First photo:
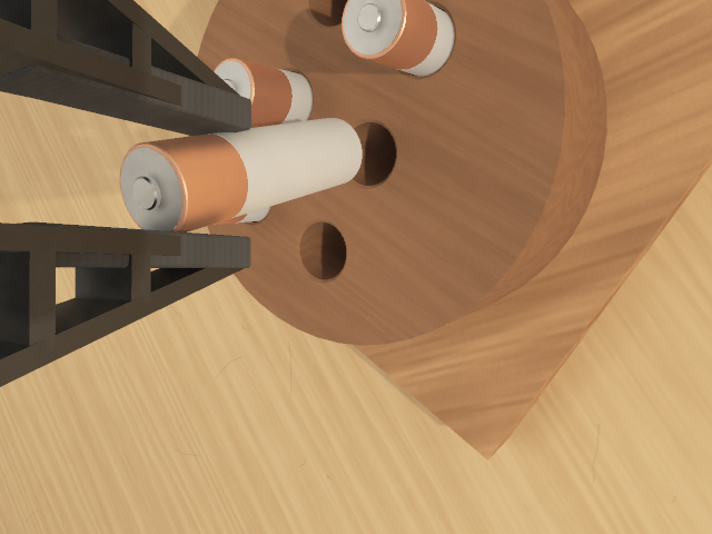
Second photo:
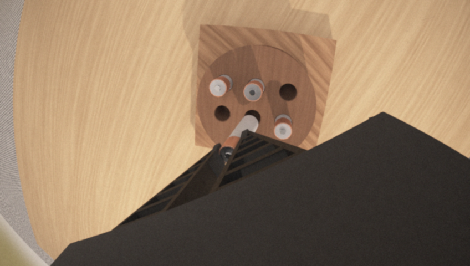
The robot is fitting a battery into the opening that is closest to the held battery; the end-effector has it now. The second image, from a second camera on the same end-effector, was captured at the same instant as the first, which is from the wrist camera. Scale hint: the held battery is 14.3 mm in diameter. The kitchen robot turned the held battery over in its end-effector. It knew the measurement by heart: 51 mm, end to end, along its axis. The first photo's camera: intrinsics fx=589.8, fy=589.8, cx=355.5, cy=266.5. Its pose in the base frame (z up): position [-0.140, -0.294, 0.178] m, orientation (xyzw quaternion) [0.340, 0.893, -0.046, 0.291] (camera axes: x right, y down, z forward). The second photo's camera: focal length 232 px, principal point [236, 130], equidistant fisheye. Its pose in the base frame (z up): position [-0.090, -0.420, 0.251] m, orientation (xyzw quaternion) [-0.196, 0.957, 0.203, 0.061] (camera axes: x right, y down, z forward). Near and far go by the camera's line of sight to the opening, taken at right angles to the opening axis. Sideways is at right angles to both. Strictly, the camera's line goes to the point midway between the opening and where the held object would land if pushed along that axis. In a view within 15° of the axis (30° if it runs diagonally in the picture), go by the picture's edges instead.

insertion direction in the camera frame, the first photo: [0.55, -0.12, 0.83]
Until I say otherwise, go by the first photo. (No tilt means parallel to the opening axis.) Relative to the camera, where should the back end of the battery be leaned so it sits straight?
Away from the camera
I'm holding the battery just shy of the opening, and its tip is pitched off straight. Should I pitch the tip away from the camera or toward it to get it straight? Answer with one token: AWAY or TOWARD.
TOWARD
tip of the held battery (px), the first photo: [334, 151]
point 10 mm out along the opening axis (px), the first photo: [342, 152]
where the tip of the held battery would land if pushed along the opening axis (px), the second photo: [252, 117]
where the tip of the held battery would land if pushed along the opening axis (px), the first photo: [366, 154]
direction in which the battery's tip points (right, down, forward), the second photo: [0.32, -0.45, 0.83]
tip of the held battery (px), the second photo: [250, 122]
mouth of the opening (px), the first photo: [367, 154]
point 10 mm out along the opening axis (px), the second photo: [250, 121]
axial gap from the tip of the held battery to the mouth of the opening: 13.1 mm
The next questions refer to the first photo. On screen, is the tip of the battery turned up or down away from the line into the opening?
up
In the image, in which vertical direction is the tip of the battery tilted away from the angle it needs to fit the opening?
Up
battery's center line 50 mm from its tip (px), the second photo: [228, 155]
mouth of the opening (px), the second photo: [252, 118]
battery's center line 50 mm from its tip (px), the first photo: [150, 192]
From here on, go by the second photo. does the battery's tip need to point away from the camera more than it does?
yes
